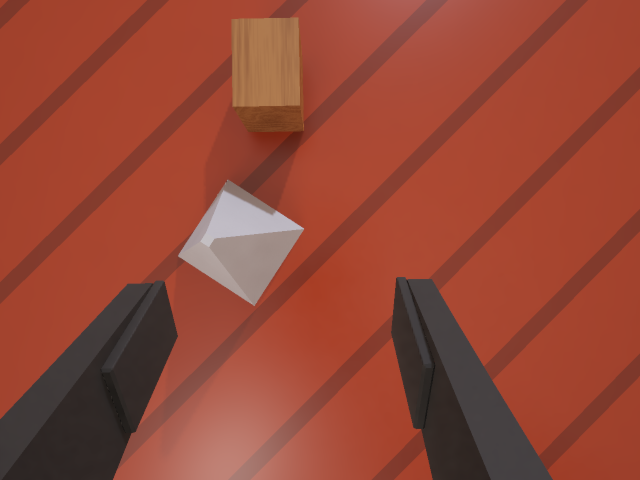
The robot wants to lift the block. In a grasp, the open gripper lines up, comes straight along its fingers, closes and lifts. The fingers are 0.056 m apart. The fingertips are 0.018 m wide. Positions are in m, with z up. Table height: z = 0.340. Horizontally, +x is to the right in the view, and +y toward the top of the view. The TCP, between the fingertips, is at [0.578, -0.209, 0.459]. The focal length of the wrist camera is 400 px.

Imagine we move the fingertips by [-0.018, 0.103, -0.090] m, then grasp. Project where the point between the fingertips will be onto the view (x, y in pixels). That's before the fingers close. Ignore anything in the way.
[263, 66]

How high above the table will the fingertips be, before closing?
0.029 m

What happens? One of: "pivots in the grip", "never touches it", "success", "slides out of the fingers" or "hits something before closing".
success

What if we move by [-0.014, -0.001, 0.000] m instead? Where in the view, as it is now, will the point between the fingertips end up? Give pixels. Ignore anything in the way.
[228, 311]

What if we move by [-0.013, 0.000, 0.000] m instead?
[232, 307]

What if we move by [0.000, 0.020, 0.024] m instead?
[270, 222]
